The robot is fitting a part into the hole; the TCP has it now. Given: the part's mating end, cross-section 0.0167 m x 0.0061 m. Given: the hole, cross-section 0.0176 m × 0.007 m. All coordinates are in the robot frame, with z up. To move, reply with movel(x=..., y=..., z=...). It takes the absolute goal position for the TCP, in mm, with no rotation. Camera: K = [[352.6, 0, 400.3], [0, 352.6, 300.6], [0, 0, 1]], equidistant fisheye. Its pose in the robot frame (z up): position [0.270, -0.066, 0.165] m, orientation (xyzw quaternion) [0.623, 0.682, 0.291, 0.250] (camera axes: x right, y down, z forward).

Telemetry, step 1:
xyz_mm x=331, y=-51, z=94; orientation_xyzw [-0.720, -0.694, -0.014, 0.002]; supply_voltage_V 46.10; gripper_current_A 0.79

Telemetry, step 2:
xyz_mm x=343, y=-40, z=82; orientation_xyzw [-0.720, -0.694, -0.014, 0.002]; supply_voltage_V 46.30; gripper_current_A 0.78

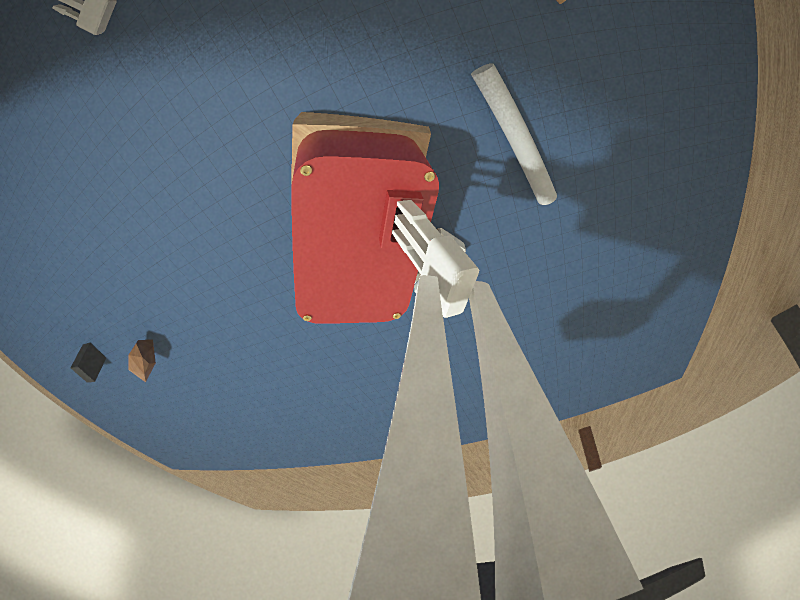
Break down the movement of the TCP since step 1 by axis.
x=12, y=11, z=-12
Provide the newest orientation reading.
[-0.720, -0.694, -0.014, 0.002]
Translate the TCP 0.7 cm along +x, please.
movel(x=350, y=-40, z=82)
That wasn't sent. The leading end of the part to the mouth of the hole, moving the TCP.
movel(x=347, y=-40, z=81)
